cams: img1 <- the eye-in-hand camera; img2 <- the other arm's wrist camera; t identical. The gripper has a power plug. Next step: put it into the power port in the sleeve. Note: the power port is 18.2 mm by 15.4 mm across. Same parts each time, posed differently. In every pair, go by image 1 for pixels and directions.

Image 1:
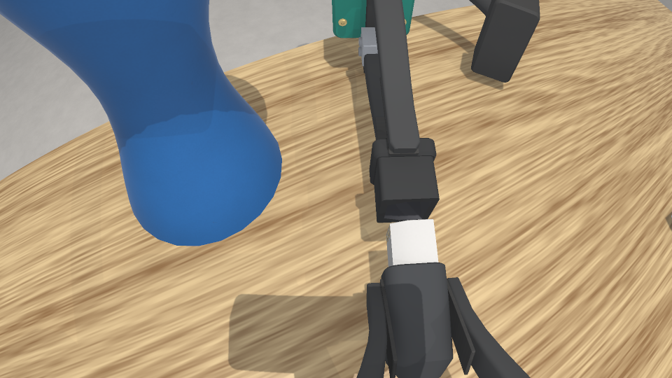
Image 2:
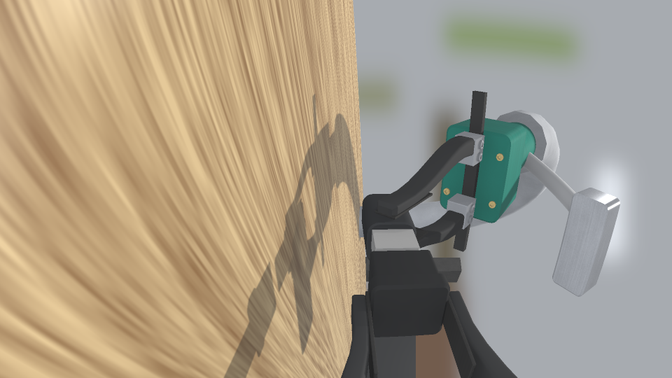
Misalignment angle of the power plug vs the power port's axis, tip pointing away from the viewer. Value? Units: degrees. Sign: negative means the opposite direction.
0

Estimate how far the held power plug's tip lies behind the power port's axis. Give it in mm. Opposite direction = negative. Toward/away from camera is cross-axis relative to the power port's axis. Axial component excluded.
0

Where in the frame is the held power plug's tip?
[408, 227]

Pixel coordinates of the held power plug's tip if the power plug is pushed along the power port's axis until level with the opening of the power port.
[406, 211]

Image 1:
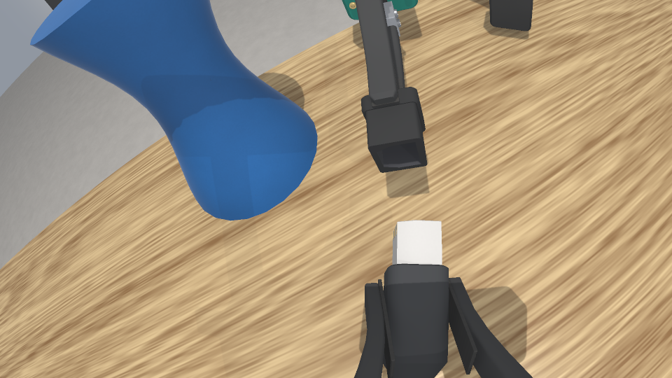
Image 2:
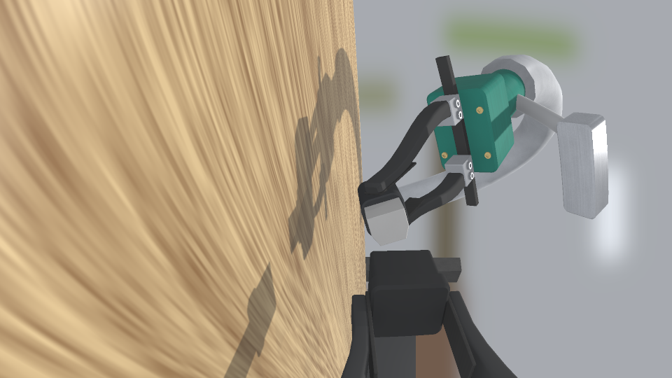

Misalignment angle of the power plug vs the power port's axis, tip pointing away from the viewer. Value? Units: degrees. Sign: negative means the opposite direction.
0

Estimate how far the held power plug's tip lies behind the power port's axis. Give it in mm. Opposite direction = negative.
0

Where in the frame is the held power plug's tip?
[415, 227]

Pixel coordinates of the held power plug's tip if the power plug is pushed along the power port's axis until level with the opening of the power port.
[407, 155]

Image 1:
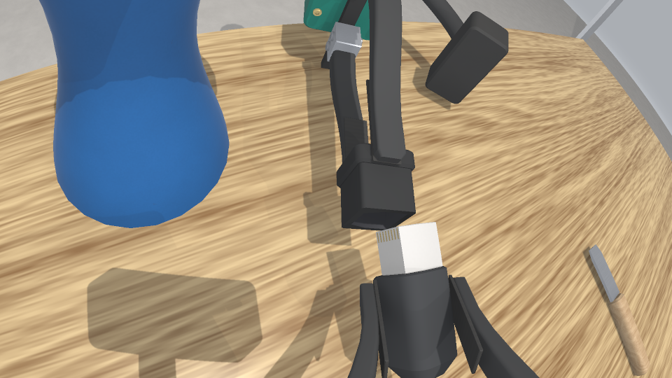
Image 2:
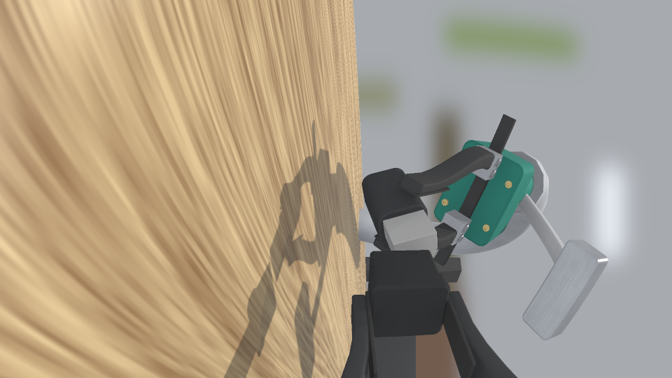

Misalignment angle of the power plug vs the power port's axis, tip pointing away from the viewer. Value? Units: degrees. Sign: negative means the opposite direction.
-13

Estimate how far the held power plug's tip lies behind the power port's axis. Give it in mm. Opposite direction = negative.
-3

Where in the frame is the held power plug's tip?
[403, 227]

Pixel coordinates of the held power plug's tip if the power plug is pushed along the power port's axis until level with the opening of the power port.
[402, 215]

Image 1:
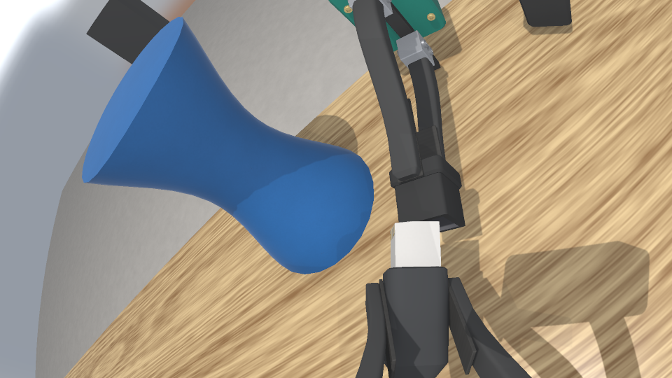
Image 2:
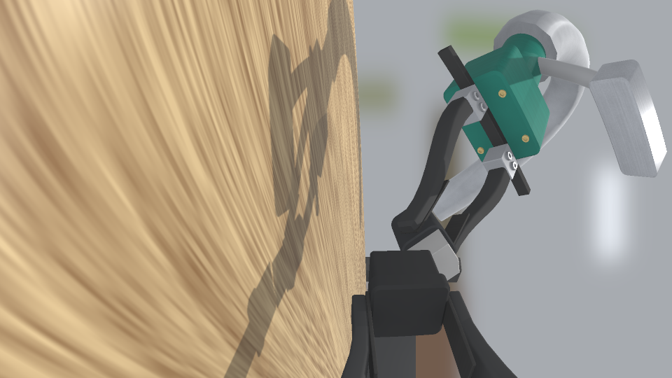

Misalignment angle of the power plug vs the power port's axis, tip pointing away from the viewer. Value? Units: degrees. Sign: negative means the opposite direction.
-2

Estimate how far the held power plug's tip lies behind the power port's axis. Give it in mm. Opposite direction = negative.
-15

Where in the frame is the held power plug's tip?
[413, 227]

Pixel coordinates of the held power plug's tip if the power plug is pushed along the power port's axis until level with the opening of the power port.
[411, 217]
